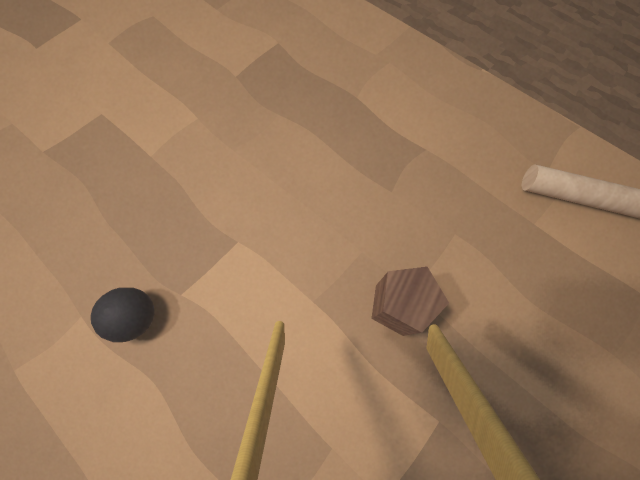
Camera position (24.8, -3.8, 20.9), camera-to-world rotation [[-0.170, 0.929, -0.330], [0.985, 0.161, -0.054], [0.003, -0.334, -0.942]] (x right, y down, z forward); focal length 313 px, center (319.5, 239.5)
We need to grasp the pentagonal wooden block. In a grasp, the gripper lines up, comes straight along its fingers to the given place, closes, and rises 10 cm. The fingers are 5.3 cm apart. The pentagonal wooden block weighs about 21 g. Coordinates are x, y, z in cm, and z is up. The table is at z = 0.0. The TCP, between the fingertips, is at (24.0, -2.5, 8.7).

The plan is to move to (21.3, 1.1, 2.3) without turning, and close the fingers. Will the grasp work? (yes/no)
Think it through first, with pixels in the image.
Open fingertips: (365, 303) and (455, 305)
Their height above the table: 2.3 cm
Way in: clear.
The fingers overlap it by 2.3 cm from their tips.
Width at the pads: 3.5 cm
Once gripped, the pads press on it head-on.
Weight: about 21 g
Center of mass: (404, 301)
The pads can hold that.
Answer: yes
